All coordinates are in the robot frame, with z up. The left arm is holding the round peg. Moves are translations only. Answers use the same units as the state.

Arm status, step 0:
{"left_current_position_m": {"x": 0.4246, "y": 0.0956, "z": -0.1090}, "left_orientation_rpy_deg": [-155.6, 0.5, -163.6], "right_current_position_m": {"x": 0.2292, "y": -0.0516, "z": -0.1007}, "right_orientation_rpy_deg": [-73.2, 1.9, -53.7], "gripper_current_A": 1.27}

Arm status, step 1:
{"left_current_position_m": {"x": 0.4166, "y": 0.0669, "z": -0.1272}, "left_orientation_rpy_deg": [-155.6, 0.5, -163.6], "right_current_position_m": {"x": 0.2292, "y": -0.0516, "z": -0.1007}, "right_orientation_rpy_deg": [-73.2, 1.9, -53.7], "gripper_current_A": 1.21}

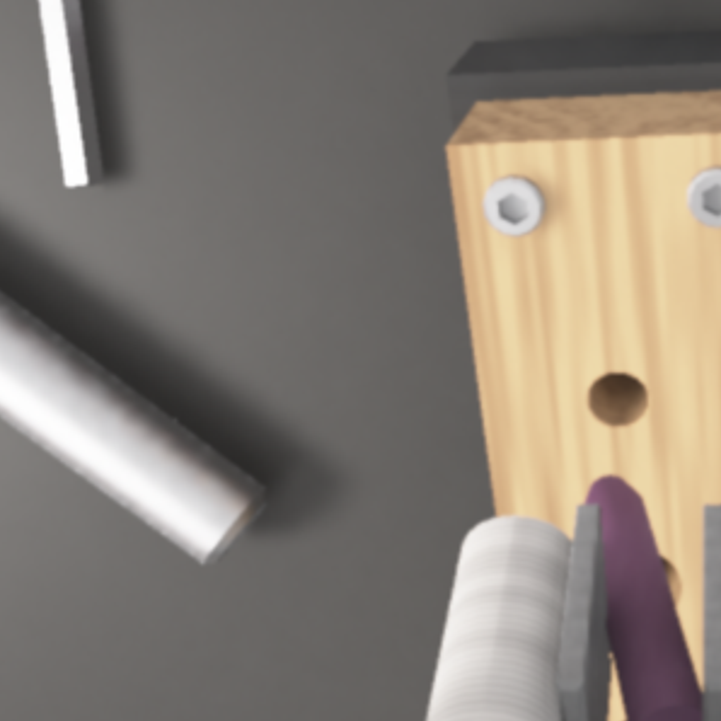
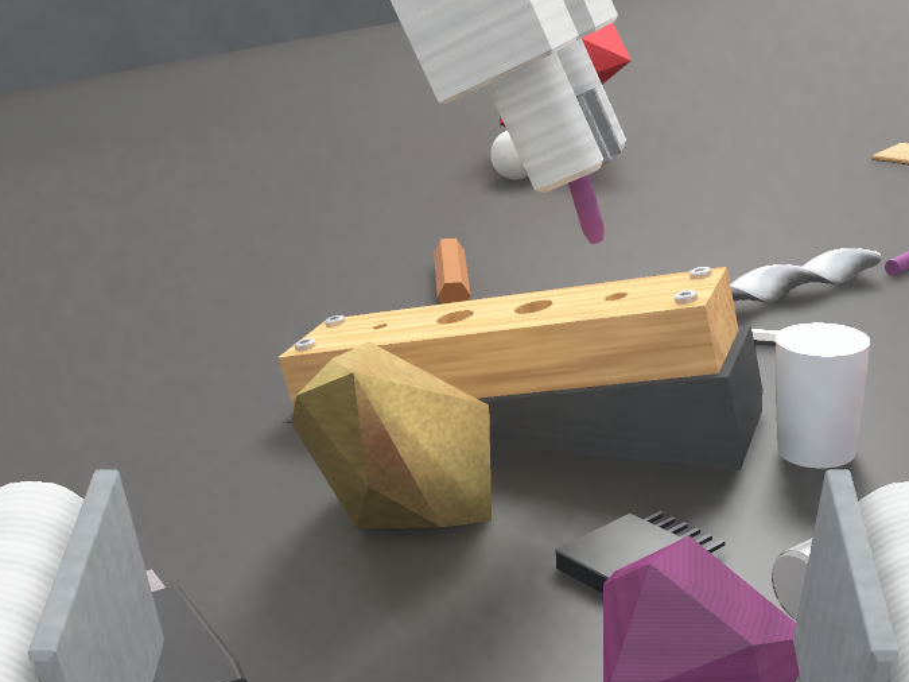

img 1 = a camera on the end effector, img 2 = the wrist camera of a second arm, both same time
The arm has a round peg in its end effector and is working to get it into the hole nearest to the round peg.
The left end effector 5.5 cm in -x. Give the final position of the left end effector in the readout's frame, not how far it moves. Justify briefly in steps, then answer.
Now at {"x": 0.4166, "y": 0.0669, "z": -0.1272}
Move by {"x": -0.0550, "y": 0.0000, "z": 0.0000}
x: 0.4166 - 0.0550 = 0.3616
y: 0.0669 + 0.0000 = 0.0669
z: -0.1272 + 0.0000 = -0.1272
So: {"x": 0.3616, "y": 0.0669, "z": -0.1272}
